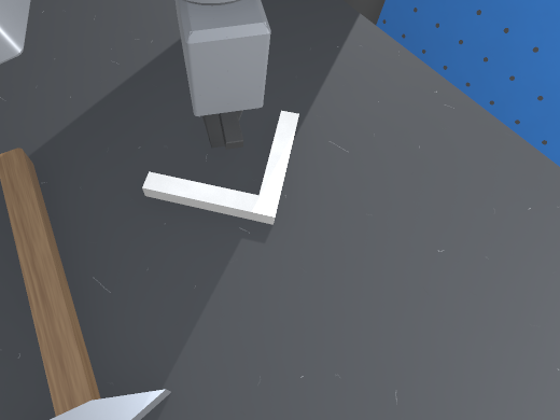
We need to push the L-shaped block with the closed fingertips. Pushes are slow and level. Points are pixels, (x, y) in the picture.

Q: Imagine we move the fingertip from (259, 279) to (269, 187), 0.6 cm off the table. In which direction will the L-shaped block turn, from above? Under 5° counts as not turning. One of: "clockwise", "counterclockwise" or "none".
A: counterclockwise

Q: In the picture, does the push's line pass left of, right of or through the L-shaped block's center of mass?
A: Right of it
